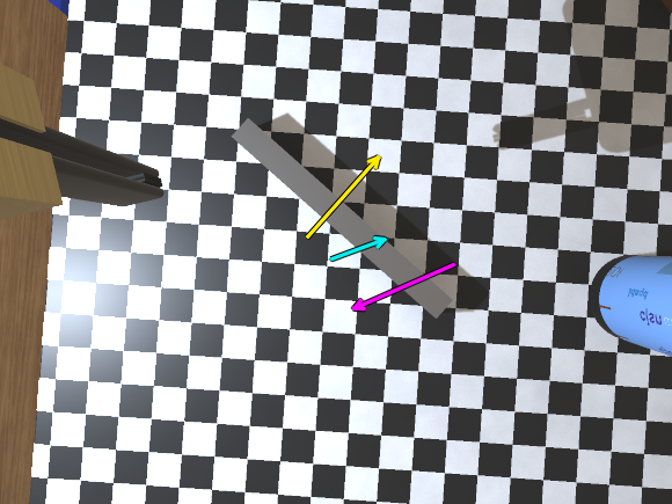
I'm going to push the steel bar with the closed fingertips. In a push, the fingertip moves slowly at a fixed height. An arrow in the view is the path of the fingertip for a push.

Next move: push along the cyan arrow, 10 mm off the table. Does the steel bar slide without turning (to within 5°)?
No.
